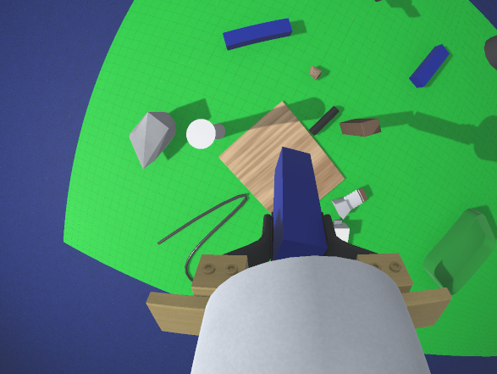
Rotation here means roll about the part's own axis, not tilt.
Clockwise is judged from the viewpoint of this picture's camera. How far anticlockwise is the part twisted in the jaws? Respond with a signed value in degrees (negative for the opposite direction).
-15

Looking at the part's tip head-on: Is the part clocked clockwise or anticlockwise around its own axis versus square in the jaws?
anticlockwise

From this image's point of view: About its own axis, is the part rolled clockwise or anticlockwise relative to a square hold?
clockwise

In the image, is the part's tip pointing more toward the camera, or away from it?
away
